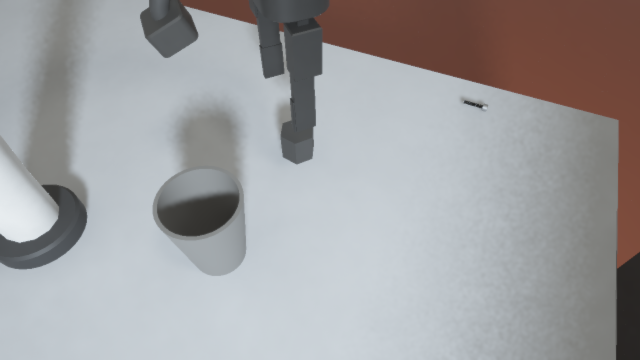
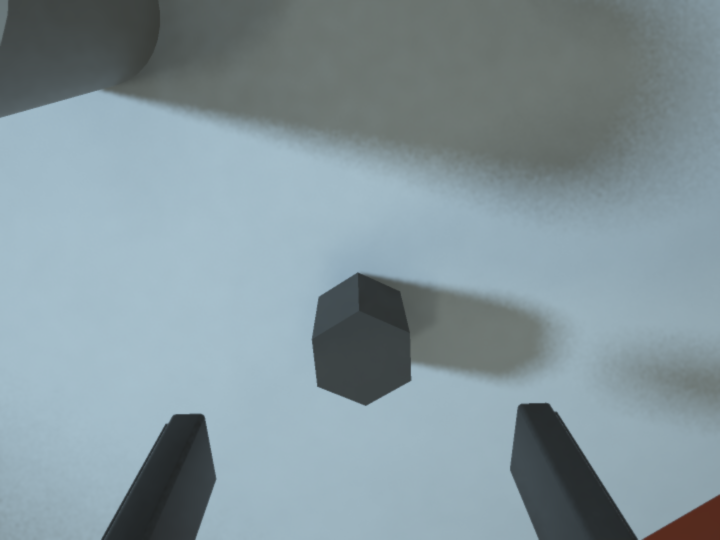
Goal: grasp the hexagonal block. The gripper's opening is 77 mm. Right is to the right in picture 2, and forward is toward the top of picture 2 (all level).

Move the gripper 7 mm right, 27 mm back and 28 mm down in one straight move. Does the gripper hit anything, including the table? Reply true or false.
false

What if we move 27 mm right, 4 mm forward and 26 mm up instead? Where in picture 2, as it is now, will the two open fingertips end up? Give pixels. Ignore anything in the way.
(305, 528) and (690, 516)

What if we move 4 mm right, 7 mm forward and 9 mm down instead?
(233, 400) and (520, 391)

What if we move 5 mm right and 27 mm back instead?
(242, 524) and (520, 515)
